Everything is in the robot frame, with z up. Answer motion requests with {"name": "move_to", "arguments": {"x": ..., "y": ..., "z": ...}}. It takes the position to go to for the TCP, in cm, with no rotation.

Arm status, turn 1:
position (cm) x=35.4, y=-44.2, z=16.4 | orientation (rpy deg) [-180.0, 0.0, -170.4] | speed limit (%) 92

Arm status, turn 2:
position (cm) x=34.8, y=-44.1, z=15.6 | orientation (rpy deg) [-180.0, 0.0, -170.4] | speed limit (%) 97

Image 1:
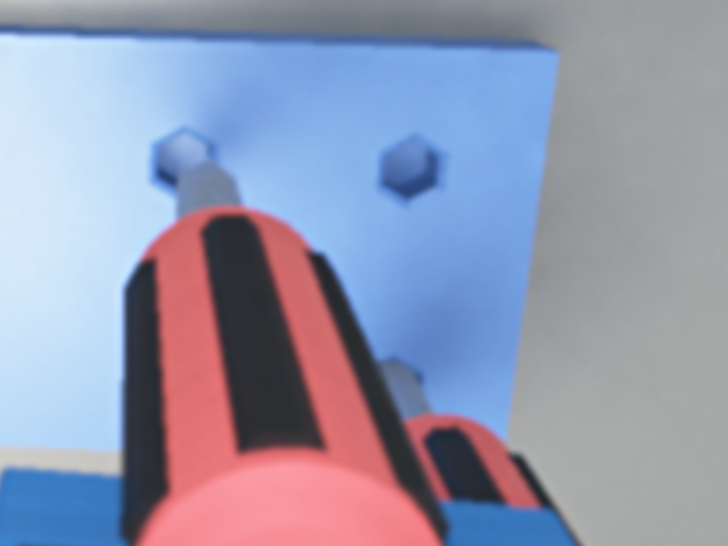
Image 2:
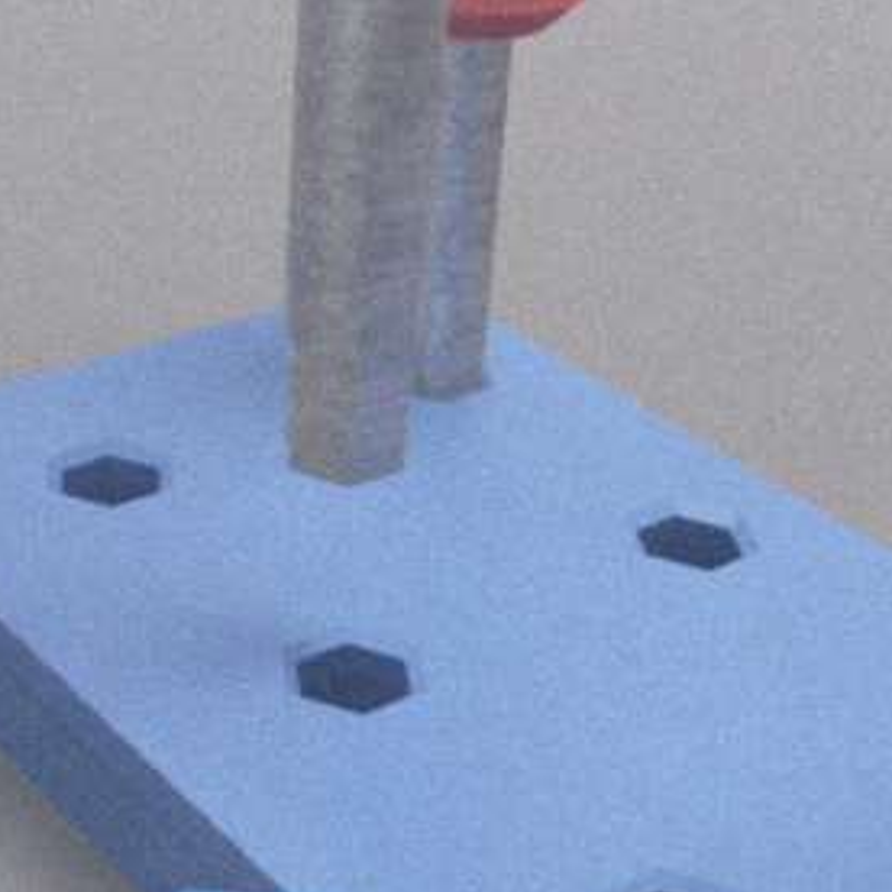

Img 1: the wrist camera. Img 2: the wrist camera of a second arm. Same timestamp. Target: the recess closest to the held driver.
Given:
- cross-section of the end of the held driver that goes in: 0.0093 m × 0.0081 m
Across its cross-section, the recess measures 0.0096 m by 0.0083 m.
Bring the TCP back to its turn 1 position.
{"name": "move_to", "arguments": {"x": 35.4, "y": -44.2, "z": 16.4}}
